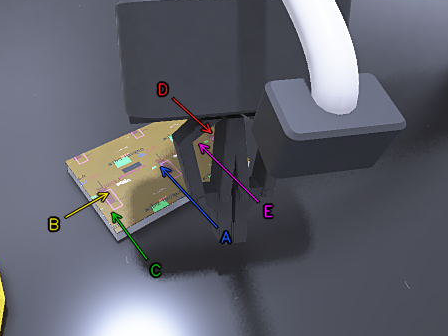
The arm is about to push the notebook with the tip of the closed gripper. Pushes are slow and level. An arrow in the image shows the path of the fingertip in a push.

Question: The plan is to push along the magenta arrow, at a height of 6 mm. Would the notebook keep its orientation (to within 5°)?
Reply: No
